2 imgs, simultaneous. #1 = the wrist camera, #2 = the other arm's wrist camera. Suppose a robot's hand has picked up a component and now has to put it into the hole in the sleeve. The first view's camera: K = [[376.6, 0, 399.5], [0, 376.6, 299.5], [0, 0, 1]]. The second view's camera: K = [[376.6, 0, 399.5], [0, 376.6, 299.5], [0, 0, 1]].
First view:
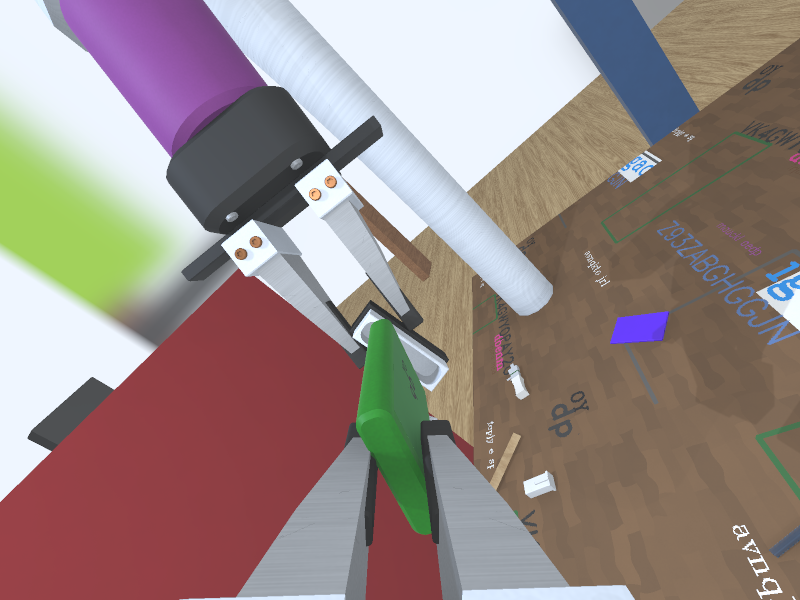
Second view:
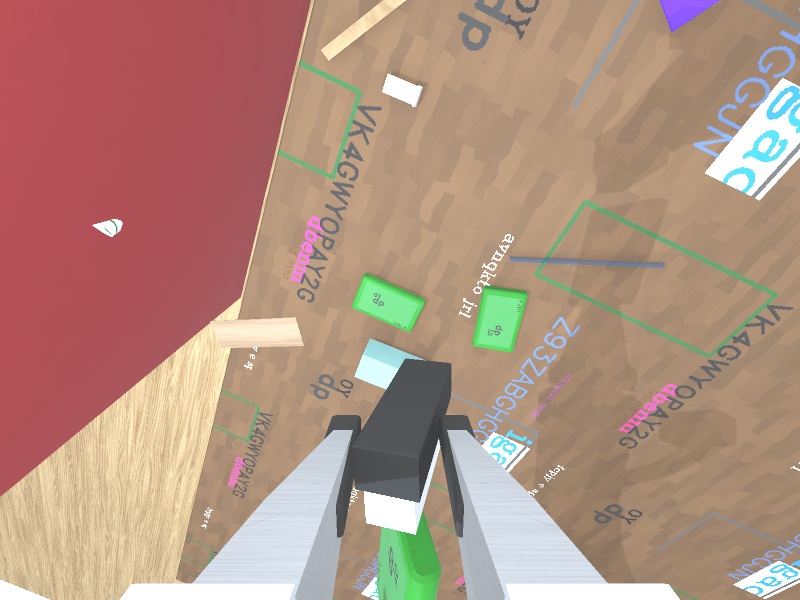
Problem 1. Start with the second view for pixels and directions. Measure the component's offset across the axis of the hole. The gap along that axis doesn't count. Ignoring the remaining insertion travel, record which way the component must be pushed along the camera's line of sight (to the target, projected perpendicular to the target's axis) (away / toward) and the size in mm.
Away, 2.2 mm
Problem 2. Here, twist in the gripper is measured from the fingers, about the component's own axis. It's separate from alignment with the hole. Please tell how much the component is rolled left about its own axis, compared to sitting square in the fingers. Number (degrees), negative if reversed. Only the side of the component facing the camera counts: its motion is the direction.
23
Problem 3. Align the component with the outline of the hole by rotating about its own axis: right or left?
Left
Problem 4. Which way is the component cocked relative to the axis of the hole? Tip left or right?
Right
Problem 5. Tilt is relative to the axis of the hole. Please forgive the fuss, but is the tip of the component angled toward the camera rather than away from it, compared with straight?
Yes
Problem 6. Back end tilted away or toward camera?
away
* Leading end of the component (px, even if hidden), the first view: [398, 361]
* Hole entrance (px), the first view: [401, 353]
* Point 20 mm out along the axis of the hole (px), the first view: [404, 369]
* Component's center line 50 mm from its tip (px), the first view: [401, 449]
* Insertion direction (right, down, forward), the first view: [-0.06, -0.16, 0.99]
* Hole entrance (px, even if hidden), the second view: [412, 468]
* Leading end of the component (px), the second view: [410, 513]
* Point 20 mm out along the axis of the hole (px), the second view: [413, 522]
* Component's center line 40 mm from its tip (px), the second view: [400, 595]
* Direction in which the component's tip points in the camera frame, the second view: [0.08, -0.92, -0.39]
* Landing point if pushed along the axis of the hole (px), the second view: [409, 474]
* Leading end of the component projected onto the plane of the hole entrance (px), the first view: [396, 350]
